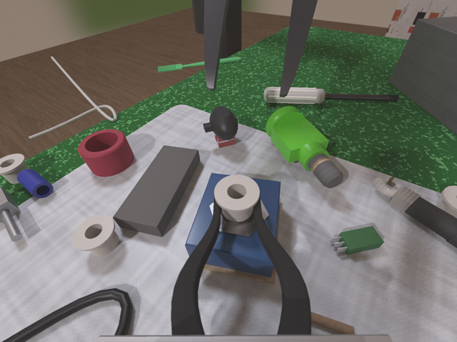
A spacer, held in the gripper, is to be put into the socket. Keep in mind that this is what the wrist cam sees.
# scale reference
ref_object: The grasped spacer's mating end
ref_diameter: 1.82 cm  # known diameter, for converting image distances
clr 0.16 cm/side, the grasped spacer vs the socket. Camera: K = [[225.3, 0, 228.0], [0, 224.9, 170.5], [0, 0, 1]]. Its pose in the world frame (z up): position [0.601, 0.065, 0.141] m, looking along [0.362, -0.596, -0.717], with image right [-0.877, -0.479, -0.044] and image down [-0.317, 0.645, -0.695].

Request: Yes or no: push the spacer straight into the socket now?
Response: Yes. It's lined up and straight, so push it straight in.
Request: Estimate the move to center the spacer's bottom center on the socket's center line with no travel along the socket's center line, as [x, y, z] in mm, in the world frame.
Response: [-0.7, -0.3, 0.0]
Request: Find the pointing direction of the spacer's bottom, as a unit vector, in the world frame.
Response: [0.00, 0.00, -1.00]
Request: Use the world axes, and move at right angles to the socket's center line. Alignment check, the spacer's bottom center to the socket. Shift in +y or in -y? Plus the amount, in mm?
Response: -y, 0.3 mm
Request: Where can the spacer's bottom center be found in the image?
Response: [237, 208]
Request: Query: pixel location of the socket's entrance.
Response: [238, 210]
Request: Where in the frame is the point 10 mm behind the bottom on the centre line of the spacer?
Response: [236, 198]
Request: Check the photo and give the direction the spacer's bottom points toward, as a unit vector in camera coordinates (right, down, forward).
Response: [0.04, 0.69, 0.72]
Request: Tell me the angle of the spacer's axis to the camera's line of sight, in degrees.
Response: 34 deg
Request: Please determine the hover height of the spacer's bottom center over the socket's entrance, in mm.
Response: 1.6 mm
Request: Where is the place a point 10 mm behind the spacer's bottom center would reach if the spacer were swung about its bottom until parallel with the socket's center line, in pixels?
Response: [236, 198]
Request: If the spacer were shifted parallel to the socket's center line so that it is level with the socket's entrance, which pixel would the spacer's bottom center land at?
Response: [237, 210]
